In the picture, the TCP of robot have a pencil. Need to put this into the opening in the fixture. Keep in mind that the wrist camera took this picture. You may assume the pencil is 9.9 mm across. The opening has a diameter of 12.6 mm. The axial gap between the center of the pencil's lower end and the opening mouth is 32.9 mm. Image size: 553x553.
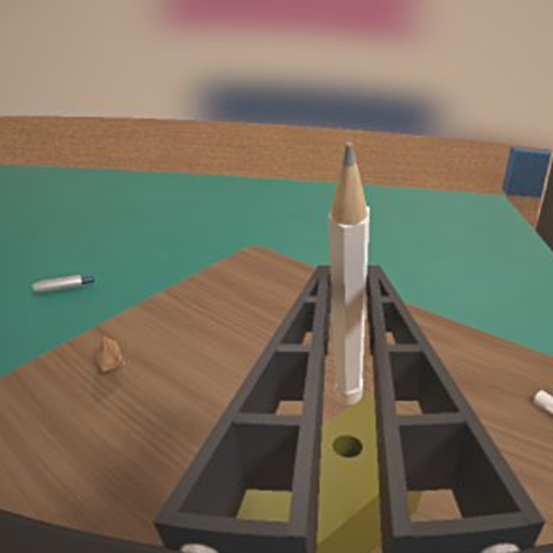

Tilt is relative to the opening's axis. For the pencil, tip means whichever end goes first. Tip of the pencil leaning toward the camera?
No

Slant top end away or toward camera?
away

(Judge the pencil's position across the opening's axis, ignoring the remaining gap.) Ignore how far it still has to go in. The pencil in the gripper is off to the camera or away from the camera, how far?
To the camera, 2.4 mm.

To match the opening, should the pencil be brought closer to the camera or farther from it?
Farther

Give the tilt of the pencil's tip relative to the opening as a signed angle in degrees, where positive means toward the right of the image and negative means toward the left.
+3°

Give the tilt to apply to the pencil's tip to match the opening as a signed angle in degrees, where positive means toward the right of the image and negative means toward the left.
-3°

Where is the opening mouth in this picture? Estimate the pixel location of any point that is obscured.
(347, 446)

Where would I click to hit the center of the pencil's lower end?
(348, 393)

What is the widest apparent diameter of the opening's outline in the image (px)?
31

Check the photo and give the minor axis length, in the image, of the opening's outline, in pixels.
22

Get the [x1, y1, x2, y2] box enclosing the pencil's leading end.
[338, 384, 359, 403]

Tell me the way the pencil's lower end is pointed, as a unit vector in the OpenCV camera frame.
[0.00, 0.73, 0.68]

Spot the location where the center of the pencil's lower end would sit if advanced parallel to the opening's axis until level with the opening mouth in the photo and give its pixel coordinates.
(341, 449)

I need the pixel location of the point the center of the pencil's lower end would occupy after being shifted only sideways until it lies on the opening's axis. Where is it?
(355, 390)

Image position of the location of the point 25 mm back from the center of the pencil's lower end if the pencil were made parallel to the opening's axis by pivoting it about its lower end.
(355, 341)
